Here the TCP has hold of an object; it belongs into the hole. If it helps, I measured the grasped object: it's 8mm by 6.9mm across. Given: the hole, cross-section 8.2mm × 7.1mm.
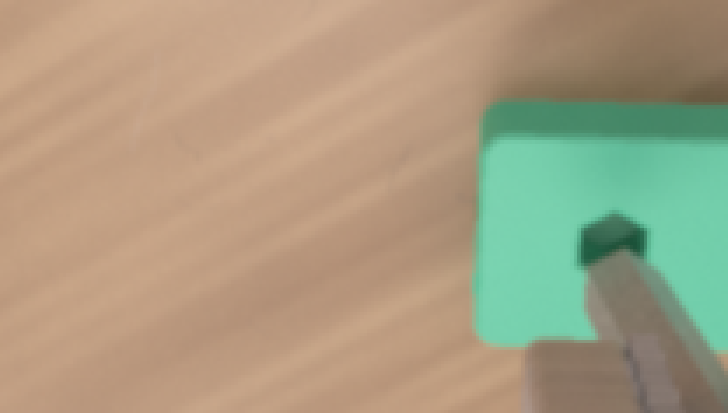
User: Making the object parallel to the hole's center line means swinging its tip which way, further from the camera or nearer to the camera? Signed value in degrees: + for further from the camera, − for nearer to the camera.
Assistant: -7
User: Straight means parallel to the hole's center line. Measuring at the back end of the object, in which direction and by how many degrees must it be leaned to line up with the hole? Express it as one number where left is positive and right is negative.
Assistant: +6°
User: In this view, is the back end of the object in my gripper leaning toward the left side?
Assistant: No
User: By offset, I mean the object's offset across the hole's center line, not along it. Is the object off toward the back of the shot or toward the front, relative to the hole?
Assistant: Toward the front
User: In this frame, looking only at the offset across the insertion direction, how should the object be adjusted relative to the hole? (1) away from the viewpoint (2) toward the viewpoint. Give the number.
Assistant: 1
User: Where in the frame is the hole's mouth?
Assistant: (613, 248)
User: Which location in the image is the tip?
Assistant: (620, 287)
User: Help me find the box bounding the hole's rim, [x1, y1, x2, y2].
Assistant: [579, 214, 648, 281]
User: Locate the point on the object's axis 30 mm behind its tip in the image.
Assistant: (687, 403)
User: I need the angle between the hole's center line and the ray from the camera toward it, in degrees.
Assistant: 25°
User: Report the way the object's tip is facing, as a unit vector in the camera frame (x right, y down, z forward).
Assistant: [-0.04, -0.34, 0.94]
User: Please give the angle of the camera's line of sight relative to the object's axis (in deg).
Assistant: 20°
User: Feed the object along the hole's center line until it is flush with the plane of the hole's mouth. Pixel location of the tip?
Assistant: (603, 202)
